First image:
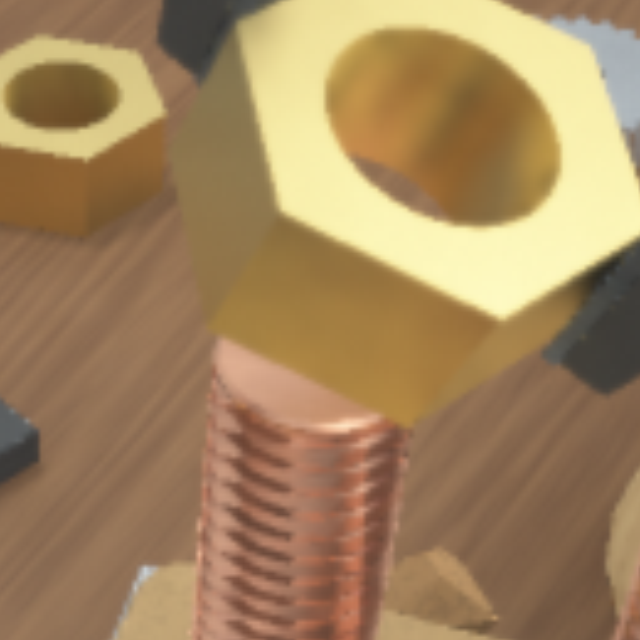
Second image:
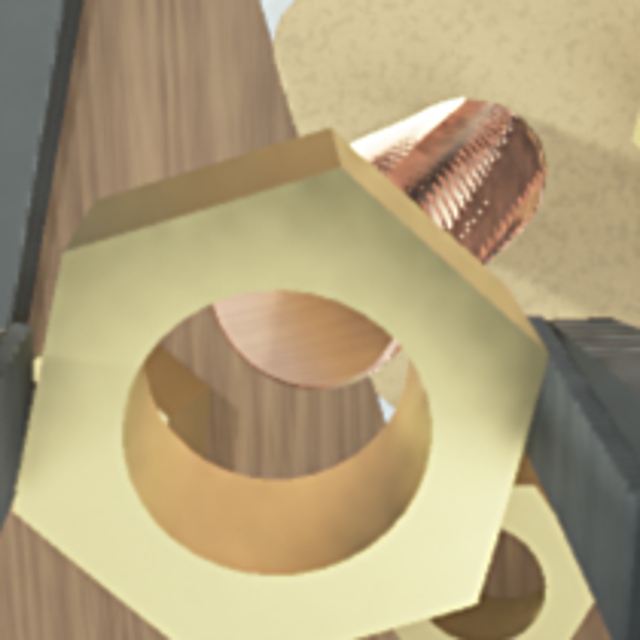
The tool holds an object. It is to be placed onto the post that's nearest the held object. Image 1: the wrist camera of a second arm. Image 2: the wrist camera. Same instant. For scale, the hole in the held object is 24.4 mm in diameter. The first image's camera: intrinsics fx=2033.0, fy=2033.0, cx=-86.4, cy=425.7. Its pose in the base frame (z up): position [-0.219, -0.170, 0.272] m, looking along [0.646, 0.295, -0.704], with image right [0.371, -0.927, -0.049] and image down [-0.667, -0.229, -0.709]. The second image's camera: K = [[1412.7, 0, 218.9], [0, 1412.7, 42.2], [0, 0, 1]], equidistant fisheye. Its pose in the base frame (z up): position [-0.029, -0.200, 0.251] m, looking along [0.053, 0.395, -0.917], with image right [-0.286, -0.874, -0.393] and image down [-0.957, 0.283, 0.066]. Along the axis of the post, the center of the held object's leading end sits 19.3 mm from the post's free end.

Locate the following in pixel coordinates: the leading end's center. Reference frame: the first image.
x=358, y=245
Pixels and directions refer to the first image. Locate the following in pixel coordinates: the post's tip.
x=317, y=355
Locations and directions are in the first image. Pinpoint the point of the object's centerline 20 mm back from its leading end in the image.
x=442, y=126
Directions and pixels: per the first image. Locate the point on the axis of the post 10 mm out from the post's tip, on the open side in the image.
x=326, y=287
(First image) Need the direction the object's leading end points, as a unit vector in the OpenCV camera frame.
[-0.22, 0.50, 0.84]
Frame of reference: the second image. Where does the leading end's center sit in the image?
x=276, y=358
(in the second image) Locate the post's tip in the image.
x=305, y=287
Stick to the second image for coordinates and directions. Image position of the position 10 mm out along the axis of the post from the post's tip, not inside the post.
x=270, y=310
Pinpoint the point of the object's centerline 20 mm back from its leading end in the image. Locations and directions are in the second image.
x=277, y=437
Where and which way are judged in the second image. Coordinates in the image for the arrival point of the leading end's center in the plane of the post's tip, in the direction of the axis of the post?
x=342, y=308
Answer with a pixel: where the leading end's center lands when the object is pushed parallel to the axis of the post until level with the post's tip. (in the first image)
x=340, y=379
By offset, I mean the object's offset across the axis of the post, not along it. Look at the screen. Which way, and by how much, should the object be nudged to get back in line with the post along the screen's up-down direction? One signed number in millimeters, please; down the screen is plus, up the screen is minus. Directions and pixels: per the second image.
-2 mm
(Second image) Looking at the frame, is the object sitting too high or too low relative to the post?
Too low
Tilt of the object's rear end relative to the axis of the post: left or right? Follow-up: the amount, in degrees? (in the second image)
right, 21°
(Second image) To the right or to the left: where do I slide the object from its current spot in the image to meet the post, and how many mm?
To the left, 4 mm
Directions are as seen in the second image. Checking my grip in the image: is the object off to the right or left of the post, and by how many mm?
Right, 4 mm
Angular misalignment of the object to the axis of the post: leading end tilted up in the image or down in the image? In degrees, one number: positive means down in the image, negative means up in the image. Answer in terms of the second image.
-1
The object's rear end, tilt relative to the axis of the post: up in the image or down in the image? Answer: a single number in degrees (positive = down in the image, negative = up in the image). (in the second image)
+1
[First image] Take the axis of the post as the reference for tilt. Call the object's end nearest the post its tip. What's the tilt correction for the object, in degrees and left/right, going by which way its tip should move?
18° right
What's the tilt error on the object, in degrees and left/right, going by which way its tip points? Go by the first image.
18° left
